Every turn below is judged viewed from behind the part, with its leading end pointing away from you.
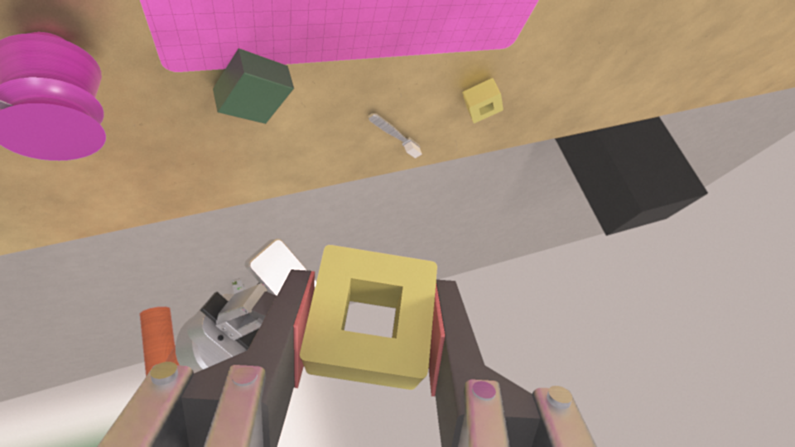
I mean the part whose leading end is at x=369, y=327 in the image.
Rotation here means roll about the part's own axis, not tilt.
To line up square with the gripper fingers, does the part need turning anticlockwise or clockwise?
Anticlockwise
